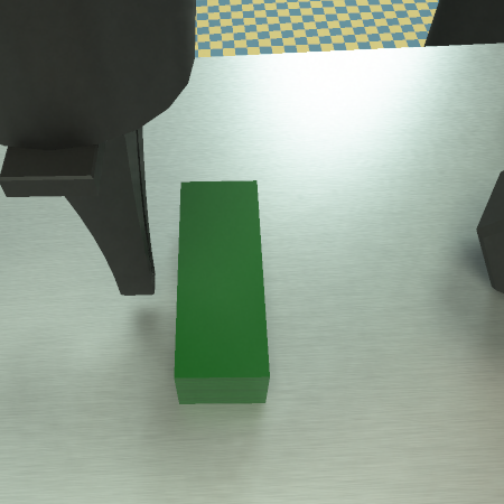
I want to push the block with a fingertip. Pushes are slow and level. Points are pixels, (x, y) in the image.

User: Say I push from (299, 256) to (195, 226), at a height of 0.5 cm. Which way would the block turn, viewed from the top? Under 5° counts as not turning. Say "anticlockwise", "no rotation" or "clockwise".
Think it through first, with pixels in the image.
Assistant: In the image, it goes mostly left.
The center of mass is at (220, 285). Projected to the push's height, it's at (220, 295).
The push's line passes above the center of mass.
Pushing left, above the center of mass, turns it counterclockwise.
Answer: anticlockwise
